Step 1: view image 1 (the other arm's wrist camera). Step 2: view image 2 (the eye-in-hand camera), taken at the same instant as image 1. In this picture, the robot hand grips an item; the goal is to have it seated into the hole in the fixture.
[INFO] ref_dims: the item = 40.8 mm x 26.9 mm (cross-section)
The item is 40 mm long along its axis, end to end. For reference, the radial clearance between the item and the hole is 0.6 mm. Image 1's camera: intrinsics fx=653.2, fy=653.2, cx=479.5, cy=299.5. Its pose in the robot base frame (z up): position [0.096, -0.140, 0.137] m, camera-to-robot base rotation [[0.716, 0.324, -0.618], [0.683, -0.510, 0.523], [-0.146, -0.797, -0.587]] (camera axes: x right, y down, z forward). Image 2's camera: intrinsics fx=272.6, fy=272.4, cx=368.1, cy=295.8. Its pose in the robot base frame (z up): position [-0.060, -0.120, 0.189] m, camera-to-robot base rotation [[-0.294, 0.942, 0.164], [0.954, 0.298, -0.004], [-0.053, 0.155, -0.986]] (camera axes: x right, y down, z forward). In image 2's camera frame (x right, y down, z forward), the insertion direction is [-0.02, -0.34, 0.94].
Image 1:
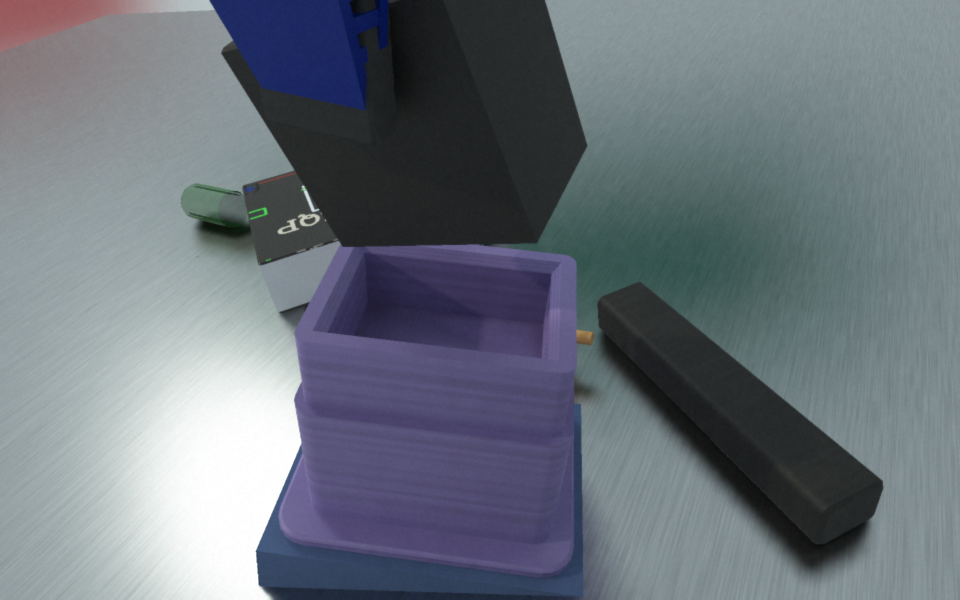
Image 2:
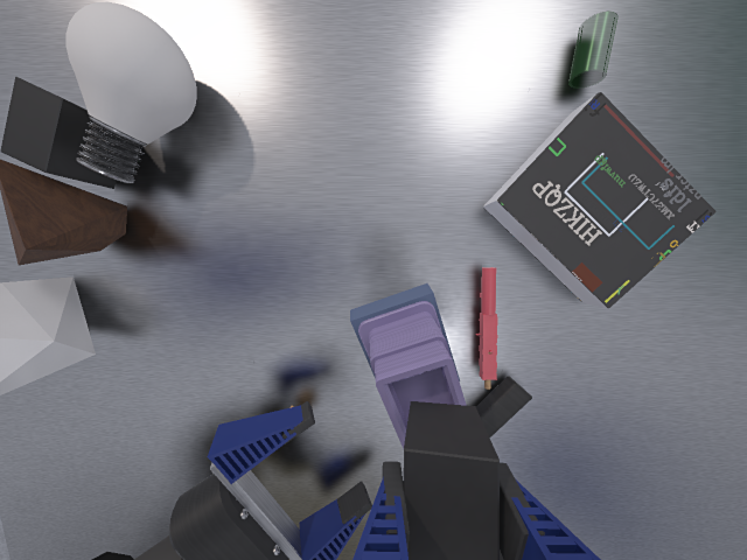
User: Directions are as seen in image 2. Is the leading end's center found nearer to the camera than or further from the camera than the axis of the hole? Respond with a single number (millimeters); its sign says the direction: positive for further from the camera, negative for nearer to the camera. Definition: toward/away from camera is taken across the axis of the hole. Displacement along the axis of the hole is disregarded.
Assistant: 2.1
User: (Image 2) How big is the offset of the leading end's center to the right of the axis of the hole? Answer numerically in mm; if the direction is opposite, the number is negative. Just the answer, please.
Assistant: 1.0
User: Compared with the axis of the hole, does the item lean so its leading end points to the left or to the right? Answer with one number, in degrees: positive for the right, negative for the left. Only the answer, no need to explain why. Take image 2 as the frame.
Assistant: 6
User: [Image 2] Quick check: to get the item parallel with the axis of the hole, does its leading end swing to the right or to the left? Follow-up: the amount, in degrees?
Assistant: 6° left
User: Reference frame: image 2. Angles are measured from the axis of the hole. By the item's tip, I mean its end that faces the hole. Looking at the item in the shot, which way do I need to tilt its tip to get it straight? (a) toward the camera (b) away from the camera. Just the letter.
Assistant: a
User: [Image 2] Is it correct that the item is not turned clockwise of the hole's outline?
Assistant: No
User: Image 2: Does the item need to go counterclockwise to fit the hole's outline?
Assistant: Yes
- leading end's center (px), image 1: [463, 199]
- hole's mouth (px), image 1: [447, 293]
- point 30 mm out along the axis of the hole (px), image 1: [452, 157]
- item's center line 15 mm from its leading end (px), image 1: [431, 128]
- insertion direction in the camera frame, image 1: [-0.06, 0.79, 0.61]
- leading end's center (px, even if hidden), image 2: [441, 450]
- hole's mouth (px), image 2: [427, 410]
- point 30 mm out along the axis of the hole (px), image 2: [444, 465]
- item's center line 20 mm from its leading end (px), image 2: [445, 480]
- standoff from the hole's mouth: 21.4 mm
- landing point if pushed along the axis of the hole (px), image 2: [430, 413]
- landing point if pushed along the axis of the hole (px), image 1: [458, 292]
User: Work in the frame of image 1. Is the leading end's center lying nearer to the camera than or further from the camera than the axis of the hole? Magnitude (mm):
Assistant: 0.7 mm further
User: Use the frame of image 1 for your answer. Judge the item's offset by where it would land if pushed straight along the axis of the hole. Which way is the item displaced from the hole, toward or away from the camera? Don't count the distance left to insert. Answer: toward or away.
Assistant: away
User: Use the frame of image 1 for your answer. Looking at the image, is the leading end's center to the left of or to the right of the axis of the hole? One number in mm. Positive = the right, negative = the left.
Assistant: 2.2
